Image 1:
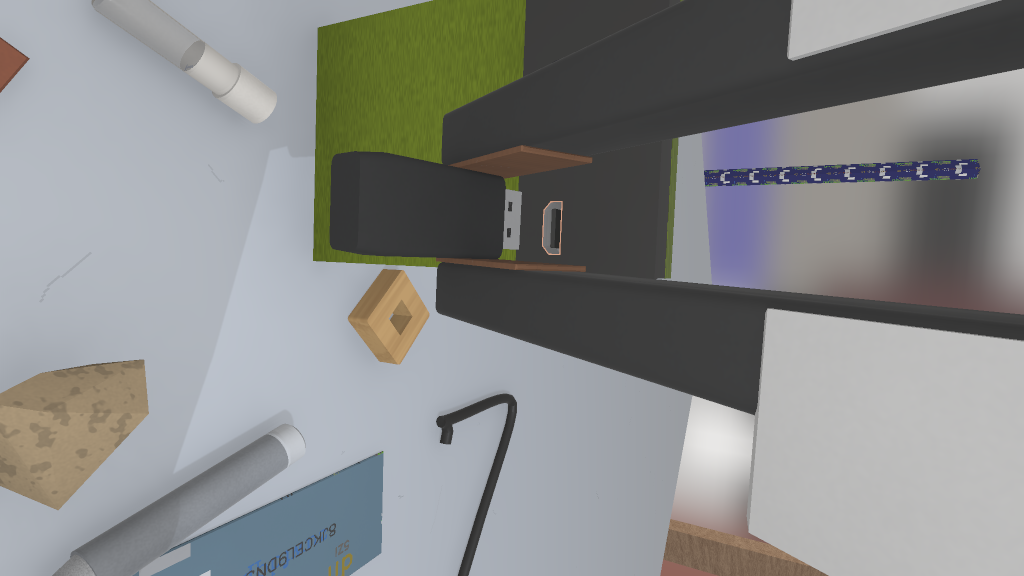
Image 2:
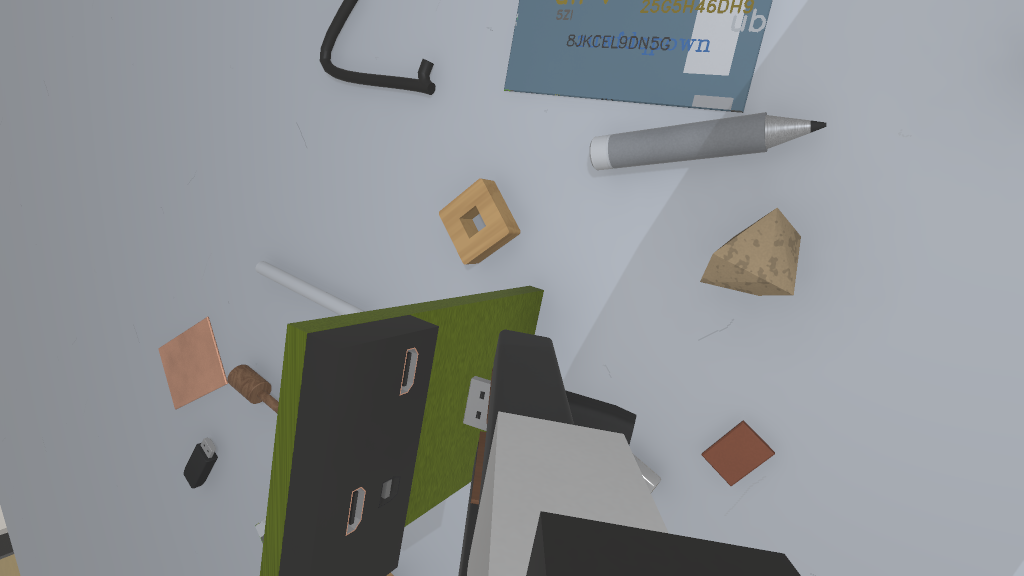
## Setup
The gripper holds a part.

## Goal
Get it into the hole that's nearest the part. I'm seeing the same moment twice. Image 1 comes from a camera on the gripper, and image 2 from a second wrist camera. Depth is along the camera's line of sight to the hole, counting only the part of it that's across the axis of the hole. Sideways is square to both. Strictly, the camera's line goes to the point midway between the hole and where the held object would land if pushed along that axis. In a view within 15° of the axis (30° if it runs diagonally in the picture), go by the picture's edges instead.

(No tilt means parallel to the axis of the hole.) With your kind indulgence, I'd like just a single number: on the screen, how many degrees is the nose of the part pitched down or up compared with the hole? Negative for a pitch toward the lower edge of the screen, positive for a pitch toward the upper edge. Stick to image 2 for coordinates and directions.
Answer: -7°
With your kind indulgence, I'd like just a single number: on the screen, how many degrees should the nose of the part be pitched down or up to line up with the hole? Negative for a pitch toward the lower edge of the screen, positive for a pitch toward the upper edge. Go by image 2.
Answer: +7°
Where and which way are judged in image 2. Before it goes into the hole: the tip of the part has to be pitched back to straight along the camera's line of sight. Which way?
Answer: Away from the lens
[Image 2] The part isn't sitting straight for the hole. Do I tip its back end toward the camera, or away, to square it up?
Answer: Toward
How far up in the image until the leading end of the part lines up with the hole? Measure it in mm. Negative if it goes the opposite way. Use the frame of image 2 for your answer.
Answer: 0.0
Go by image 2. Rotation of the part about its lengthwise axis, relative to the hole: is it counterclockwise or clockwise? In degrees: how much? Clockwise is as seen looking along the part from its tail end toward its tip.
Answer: 1° clockwise
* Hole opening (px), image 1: (552, 228)
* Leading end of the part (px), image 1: (514, 221)
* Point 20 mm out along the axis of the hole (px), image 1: (520, 222)
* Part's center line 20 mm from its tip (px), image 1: (454, 214)
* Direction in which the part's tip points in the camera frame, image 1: [0.66, -0.02, 0.75]
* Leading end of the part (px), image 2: (469, 398)
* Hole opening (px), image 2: (409, 370)
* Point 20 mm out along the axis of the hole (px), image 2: (459, 393)
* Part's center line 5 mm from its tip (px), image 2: (485, 403)
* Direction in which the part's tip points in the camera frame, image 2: [-0.93, -0.23, 0.27]
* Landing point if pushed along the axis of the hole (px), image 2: (409, 370)
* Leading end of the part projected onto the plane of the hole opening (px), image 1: (552, 228)
